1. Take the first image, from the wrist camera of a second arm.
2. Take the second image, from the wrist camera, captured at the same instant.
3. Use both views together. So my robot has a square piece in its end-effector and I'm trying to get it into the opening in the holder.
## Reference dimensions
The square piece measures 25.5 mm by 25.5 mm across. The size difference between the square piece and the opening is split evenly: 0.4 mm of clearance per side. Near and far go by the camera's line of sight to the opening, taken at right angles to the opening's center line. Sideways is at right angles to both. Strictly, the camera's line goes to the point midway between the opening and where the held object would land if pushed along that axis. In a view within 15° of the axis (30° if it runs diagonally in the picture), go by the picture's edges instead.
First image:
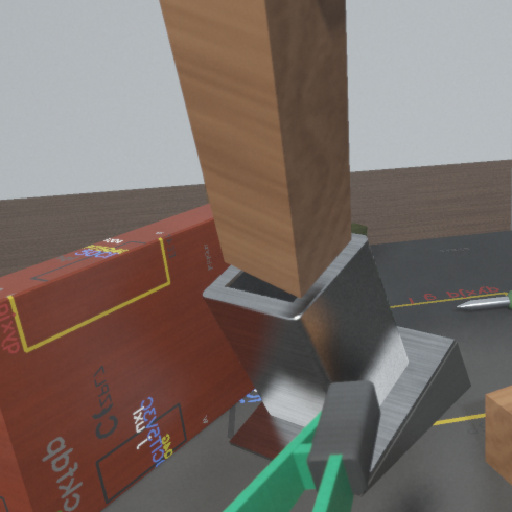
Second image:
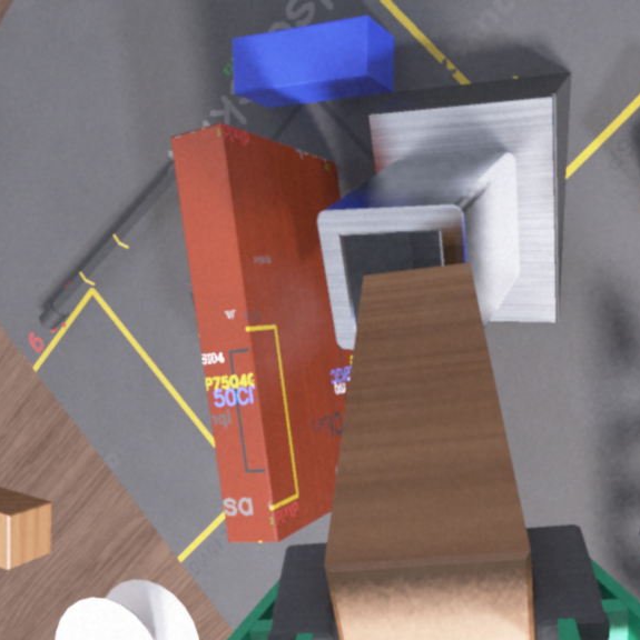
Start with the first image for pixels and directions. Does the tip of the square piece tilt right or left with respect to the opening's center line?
left

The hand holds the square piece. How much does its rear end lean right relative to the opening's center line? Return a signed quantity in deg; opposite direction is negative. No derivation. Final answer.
11

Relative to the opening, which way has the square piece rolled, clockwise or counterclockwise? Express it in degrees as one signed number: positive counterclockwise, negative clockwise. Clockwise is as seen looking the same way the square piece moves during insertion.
0

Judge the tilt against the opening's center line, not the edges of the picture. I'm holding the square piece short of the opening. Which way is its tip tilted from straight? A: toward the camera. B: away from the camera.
B

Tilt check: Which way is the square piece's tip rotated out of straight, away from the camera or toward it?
The tip is rotated 16° away from the camera.

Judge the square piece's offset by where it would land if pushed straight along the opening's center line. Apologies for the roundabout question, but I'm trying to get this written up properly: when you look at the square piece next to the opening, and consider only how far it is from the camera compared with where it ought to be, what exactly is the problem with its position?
It's too close to the camera

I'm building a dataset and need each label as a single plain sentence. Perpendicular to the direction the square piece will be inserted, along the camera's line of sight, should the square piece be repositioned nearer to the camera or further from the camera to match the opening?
It should be repositioned further from the camera.
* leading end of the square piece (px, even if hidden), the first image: (289, 252)
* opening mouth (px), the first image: (285, 265)
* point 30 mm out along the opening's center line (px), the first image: (247, 182)
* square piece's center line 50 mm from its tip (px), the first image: (269, 101)
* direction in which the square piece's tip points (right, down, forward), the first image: [-0.06, 0.65, 0.76]
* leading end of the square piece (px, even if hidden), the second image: (421, 317)
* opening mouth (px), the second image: (394, 283)
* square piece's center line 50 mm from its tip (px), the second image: (425, 418)
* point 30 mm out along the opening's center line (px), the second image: (350, 329)
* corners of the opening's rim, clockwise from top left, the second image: (341, 235), (438, 232), (447, 331), (355, 329)
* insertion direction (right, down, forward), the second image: [0.40, -0.50, 0.77]
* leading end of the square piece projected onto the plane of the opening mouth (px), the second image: (434, 301)
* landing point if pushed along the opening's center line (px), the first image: (302, 280)
